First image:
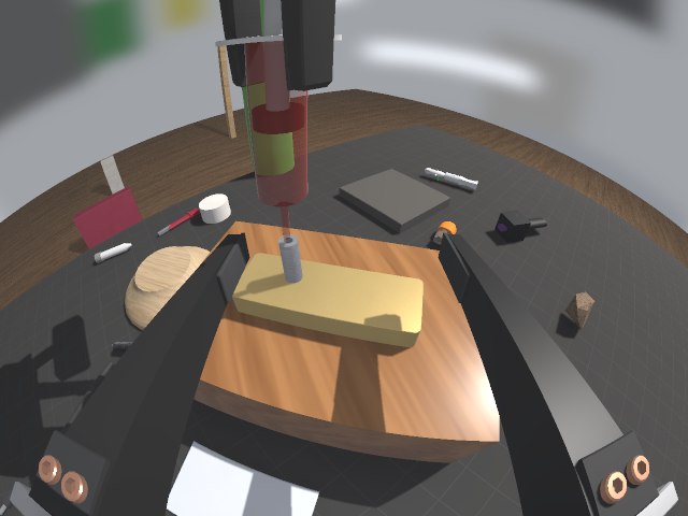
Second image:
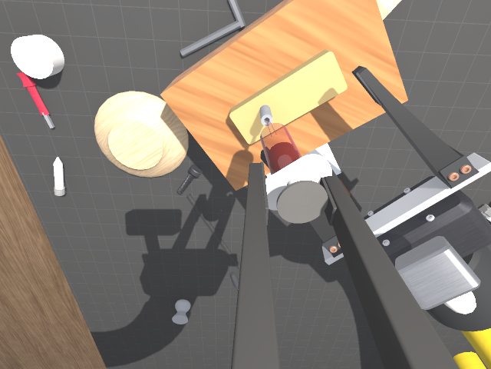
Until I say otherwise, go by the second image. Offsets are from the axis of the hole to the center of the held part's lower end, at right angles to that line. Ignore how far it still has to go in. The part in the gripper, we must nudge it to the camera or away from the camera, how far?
To the camera, 1.5 mm.
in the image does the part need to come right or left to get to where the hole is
left
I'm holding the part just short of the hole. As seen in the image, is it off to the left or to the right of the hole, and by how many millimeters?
To the right, 1.0 mm
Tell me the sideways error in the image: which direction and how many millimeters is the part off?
Right, 1.0 mm
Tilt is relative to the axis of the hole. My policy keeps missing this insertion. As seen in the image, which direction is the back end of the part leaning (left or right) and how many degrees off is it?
Right, 4.5 degrees
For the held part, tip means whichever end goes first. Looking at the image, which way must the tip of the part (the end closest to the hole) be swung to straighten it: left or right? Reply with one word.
right
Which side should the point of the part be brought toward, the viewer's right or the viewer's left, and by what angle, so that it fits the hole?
The viewer's right, 4.5°
